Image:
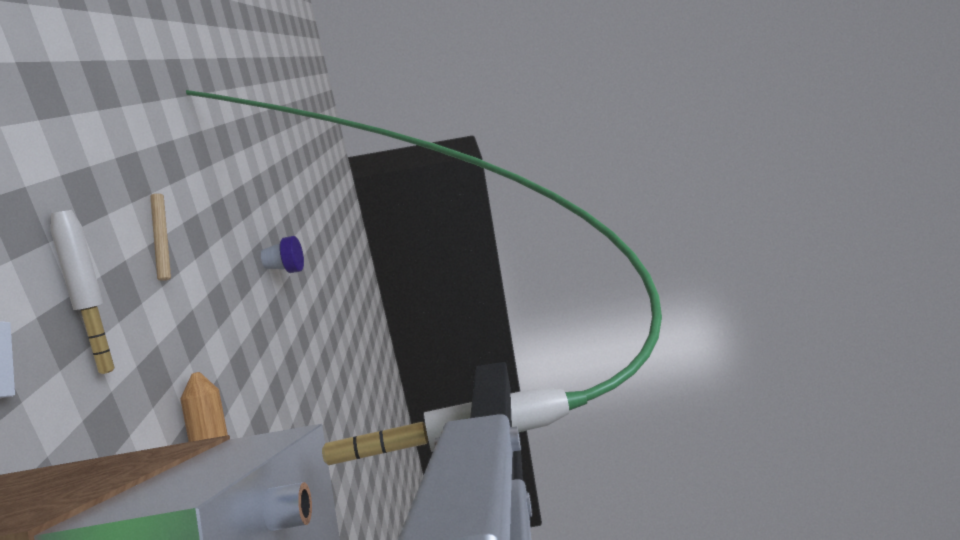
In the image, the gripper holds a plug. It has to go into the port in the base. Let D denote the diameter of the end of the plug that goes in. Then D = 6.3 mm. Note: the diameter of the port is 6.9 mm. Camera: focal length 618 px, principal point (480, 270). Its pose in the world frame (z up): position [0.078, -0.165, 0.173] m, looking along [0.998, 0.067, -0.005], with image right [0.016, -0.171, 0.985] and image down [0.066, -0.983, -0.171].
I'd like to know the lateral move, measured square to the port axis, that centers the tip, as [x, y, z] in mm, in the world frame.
[-20.4, -7.3, 0.0]

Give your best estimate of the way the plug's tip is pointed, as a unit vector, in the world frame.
[-0.09, -0.03, -1.00]

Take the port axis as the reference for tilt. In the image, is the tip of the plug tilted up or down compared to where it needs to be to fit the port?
down

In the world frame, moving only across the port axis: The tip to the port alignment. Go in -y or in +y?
-y

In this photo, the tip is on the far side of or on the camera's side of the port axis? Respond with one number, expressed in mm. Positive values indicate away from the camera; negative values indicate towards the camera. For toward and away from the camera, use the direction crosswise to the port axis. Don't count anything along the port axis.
18.5

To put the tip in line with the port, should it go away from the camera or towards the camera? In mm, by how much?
Towards, 18.5 mm

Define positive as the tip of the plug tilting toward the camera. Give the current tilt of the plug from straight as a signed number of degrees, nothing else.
5

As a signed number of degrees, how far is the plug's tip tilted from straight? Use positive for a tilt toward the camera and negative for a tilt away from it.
+5°

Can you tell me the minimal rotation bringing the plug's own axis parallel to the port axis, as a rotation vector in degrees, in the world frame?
[2, -5, 0]

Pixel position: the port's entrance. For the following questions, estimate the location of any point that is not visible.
(305, 503)

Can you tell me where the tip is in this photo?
(324, 454)

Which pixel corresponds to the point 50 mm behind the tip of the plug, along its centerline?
(495, 417)

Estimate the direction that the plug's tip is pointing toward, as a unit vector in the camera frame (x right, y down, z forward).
[-0.98, 0.19, -0.09]

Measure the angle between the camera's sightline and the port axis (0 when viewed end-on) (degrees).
72°

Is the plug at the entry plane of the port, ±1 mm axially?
Yes

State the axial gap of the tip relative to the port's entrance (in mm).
0.4 mm

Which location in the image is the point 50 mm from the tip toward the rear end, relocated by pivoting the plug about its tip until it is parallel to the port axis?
(497, 424)

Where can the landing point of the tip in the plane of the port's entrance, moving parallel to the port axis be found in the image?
(322, 455)
